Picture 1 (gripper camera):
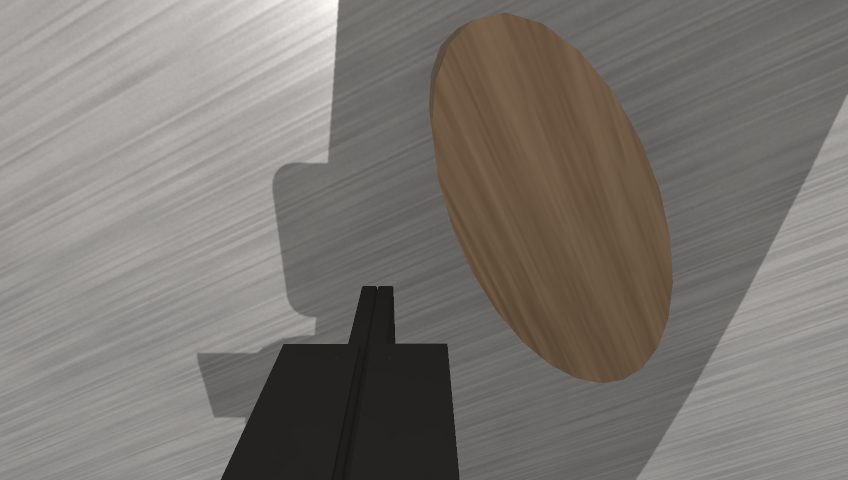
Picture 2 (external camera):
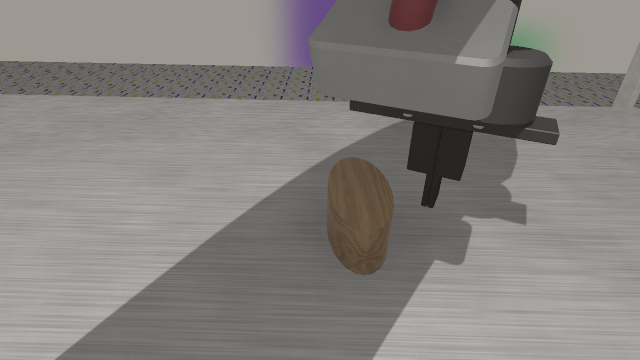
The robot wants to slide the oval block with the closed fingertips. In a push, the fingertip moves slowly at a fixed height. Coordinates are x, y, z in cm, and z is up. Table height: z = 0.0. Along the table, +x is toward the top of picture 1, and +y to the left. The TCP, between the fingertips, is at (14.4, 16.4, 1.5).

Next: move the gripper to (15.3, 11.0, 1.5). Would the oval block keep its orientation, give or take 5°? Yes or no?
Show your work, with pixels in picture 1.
The push goes from (379, 316) to (612, 282).
In picture 1, it goes mostly right.
The center of mass is at (542, 207).
The push's line passes below the center of mass.
Pushing right, below the center of mass, turns it counterclockwise.
Answer: No
